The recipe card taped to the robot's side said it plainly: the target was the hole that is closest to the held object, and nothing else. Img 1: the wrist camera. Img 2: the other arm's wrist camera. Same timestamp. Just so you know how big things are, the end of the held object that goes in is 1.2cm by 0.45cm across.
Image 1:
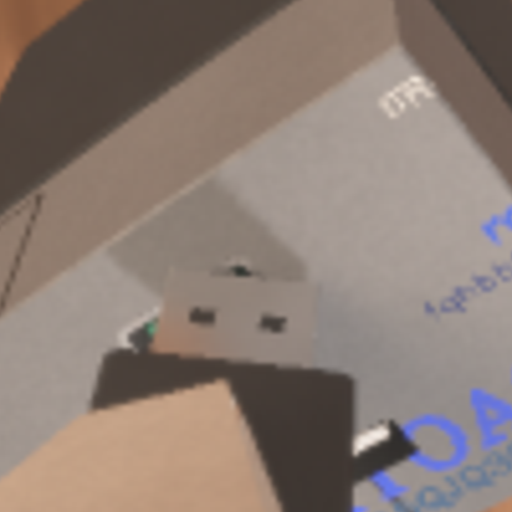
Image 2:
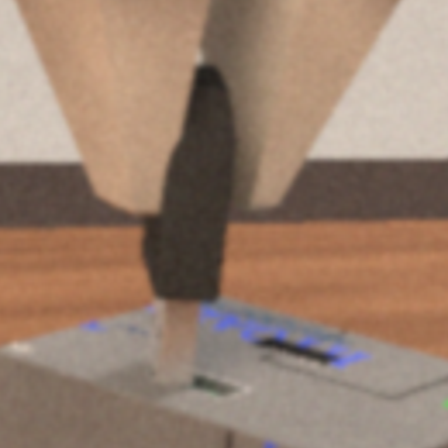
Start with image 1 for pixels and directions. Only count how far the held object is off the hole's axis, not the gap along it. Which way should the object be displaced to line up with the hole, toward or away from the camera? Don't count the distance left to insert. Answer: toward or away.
away
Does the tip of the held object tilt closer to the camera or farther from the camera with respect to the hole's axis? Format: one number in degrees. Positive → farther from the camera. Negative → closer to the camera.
-3
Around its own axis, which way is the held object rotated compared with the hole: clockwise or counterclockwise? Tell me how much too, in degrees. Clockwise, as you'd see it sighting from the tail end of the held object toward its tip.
43° clockwise
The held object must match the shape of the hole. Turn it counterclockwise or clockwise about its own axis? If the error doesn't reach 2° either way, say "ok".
Counterclockwise
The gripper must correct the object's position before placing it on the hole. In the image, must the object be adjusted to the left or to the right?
To the left
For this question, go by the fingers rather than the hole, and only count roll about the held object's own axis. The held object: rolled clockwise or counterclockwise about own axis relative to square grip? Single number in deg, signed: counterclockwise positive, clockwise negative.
-23
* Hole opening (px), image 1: (200,320)
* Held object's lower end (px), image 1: (243,296)
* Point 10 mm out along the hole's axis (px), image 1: (190,400)
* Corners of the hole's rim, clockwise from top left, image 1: (123,336), (240,261), (280,303), (163,374)
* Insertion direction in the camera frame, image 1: [0.01, -0.60, 0.80]
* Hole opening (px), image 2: (197,381)
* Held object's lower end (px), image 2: (170,369)
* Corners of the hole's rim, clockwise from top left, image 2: (147,374), (173,366), (247,389), (222,398)
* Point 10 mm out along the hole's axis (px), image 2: (201,305)
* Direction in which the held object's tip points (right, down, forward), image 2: [-0.11, 0.88, 0.47]
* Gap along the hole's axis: 0.5 mm
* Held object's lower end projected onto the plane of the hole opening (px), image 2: (170,373)
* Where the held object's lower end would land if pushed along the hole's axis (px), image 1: (243,292)
